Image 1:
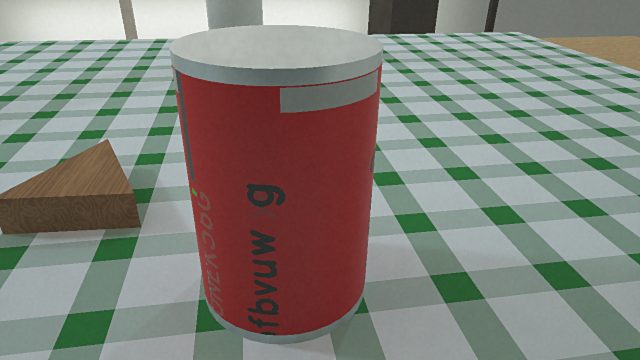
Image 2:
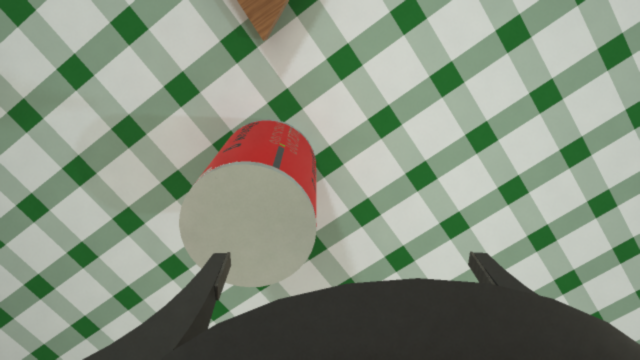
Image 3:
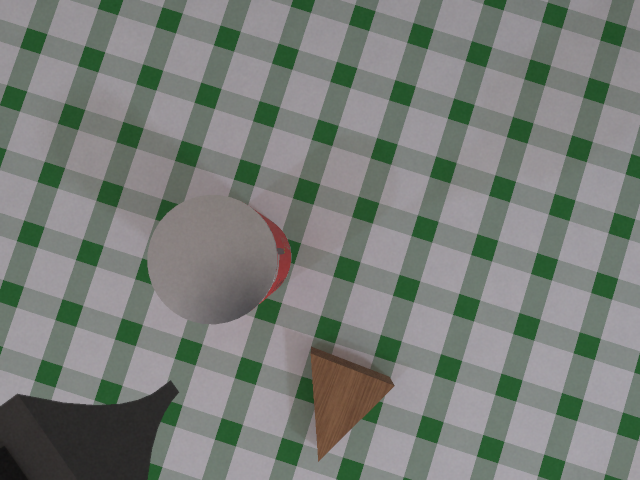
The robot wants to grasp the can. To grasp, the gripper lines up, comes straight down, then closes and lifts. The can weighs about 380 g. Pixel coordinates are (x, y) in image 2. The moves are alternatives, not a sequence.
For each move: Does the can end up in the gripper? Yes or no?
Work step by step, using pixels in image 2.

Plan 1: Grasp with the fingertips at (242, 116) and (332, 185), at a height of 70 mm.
Way in: clear.
The fingers overlap it by 40 mm from their tips.
They meet a corner or a slope.
That's too steep for friction to hold.
Answer: No

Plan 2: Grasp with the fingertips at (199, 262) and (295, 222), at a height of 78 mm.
Way in: a finger hits the can at (291, 243).
Answer: No
